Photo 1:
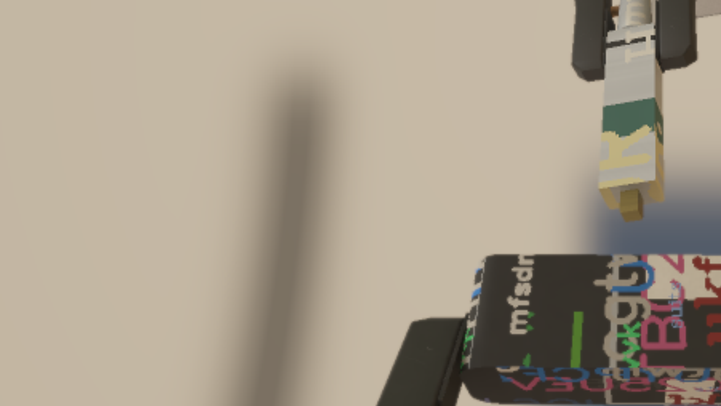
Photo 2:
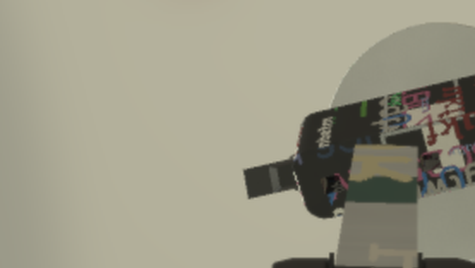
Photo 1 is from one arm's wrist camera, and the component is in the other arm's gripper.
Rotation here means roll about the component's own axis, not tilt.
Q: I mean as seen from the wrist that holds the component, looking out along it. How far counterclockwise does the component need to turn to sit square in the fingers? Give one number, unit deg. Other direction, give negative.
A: 0
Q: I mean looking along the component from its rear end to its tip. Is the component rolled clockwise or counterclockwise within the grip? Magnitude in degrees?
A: 0 degrees
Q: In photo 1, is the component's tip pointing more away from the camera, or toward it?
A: toward
